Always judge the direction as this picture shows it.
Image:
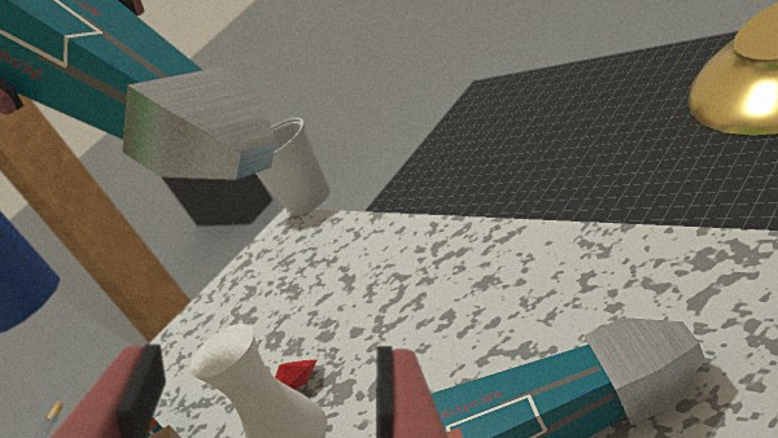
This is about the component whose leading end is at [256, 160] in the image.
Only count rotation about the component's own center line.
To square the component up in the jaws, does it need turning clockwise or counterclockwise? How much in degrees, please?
Counterclockwise, 29°
